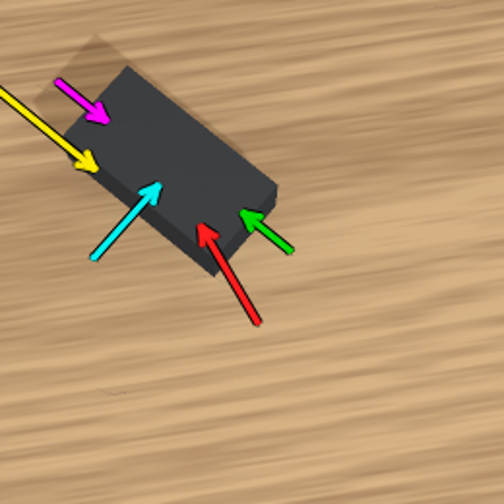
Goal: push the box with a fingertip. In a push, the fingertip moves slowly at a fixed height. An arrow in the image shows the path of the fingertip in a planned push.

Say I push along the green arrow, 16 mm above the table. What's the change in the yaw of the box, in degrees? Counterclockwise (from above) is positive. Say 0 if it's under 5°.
0
